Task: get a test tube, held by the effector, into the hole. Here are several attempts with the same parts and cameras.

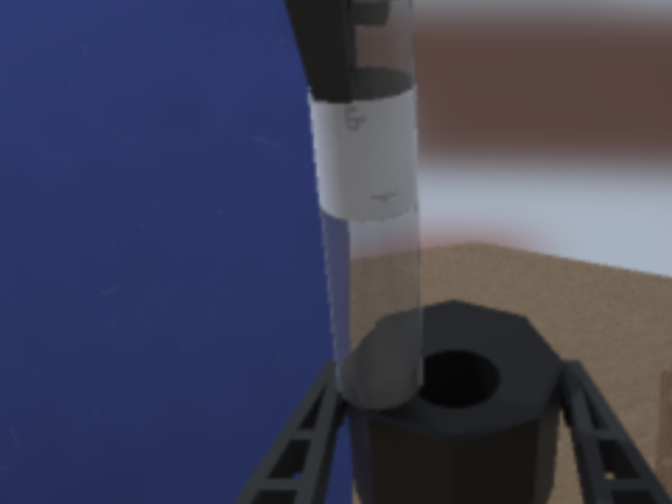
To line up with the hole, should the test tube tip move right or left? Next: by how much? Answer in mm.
15.6 mm right
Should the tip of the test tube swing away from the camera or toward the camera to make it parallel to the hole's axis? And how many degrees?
0.0°
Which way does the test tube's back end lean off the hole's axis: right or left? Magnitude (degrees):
0.0°
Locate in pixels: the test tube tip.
(380, 383)
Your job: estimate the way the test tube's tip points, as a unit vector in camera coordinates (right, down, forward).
[0.00, 0.87, 0.50]
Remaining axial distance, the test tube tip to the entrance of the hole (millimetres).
4.5 mm

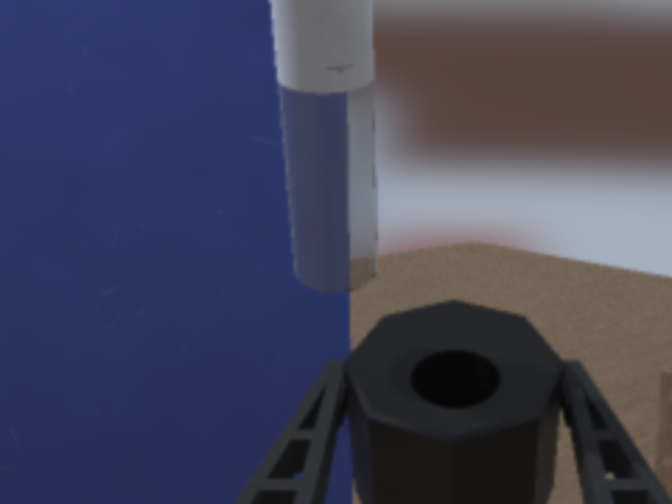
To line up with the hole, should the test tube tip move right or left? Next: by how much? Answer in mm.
23.9 mm right
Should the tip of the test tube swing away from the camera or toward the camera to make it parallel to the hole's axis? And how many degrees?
0.3° toward
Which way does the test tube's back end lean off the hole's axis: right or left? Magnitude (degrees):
1.6° right
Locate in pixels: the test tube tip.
(337, 272)
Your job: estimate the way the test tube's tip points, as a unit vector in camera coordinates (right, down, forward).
[-0.03, 0.86, 0.50]
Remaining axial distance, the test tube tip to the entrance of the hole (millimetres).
21.5 mm

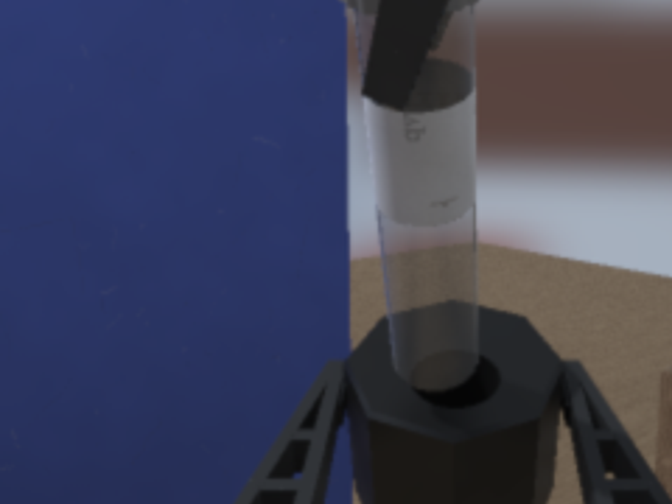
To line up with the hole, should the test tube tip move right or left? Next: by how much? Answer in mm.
4.1 mm right
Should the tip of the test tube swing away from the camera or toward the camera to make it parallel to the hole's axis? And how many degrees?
10.0° toward
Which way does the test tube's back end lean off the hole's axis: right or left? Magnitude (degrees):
1.6° left
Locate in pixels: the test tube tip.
(435, 360)
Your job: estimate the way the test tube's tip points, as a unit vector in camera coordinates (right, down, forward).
[0.03, 0.76, 0.64]
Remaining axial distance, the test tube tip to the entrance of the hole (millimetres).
8.0 mm

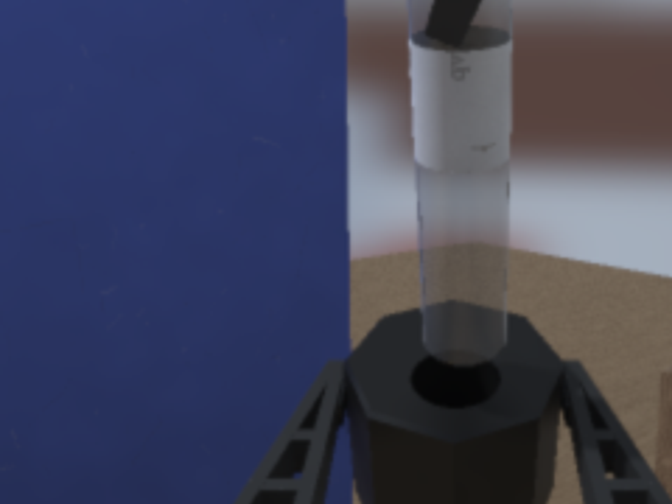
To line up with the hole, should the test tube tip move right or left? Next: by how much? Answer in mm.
1.9 mm left
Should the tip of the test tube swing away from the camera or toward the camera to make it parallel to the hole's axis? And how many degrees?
1.1° away
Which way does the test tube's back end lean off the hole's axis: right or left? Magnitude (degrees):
1.1° left
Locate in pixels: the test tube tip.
(464, 342)
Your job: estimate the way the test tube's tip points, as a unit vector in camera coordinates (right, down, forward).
[0.02, 0.87, 0.48]
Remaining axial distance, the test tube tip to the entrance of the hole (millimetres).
9.7 mm
